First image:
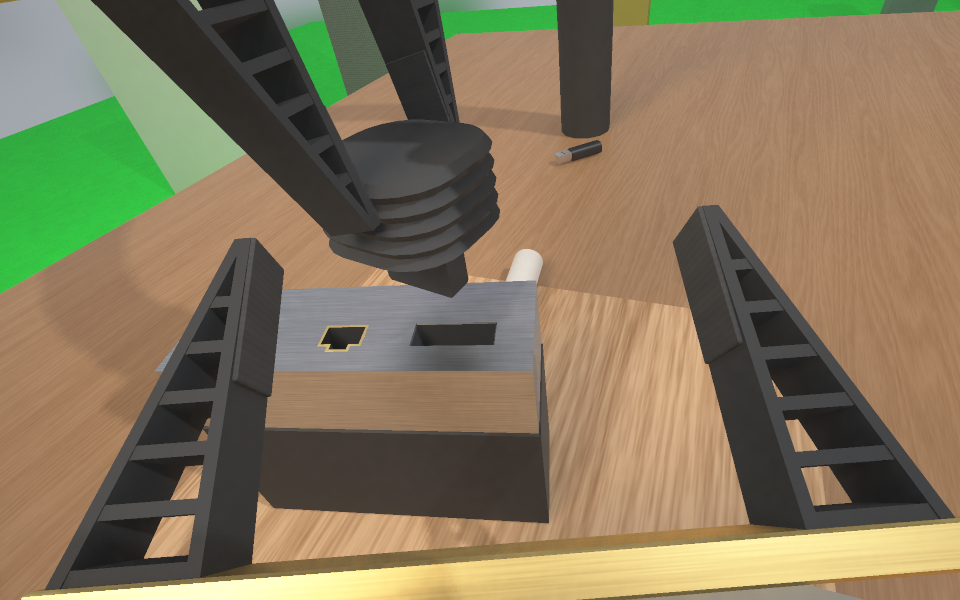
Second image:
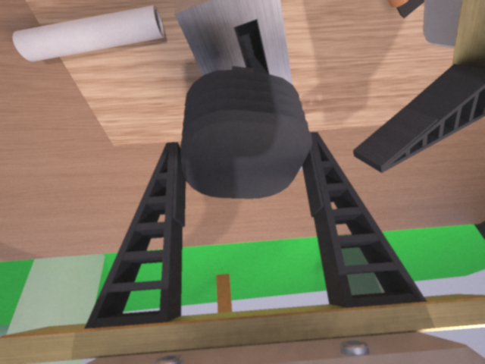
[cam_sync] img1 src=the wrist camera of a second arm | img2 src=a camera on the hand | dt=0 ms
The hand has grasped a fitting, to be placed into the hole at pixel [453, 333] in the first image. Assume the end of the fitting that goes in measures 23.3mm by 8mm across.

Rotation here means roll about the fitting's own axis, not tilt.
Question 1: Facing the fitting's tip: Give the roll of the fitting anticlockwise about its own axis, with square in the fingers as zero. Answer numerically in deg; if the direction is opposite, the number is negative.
11.4

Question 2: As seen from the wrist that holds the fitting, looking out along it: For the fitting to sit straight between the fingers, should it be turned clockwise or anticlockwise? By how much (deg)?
11.4° anticlockwise

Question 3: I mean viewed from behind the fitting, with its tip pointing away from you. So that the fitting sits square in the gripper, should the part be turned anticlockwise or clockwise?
anticlockwise

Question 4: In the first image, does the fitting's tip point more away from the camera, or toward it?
away

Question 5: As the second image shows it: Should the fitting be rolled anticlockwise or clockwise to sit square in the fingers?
anticlockwise
